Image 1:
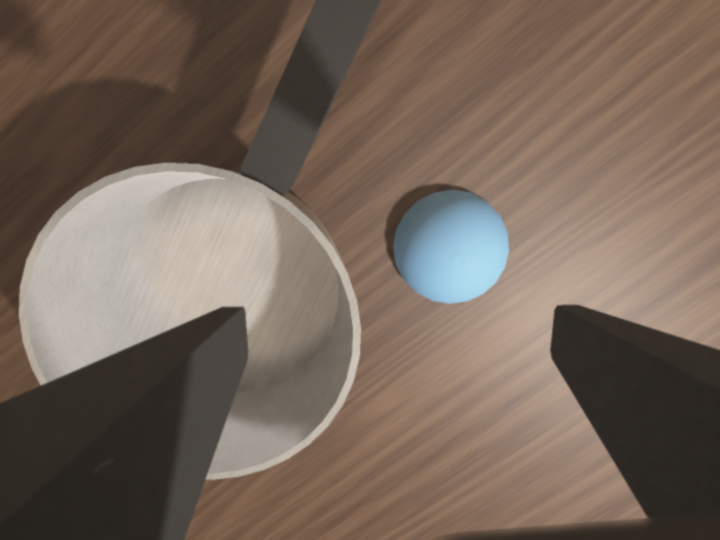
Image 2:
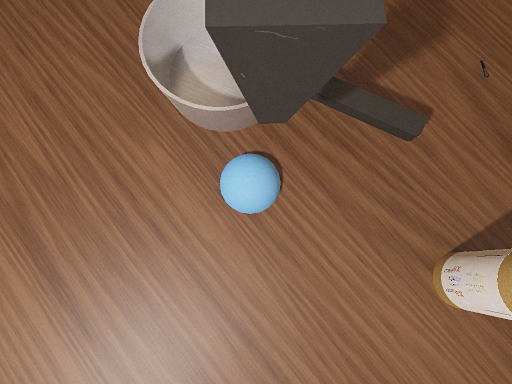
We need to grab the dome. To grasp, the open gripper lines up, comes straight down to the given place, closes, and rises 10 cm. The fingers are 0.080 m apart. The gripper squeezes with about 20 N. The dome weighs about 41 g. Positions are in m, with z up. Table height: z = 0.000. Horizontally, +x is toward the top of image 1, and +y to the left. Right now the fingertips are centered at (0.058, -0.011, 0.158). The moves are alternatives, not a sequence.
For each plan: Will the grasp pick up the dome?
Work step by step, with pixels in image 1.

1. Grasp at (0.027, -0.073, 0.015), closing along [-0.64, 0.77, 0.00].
Open fingertips: (435, 326) and (553, 236)
Their height above the table: 0.015 m
Way in: clear.
The fingers overlap it by 0.010 m from their tips.
They meet a corner or a slope.
That's too steep for friction to hold.
Answer: No

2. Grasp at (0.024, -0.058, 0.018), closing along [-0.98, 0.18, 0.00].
Open fingertips: (449, 355) and (483, 217)
Their height above the table: 0.018 m
Way in: a finger hits the dome at (475, 217).
Answer: No
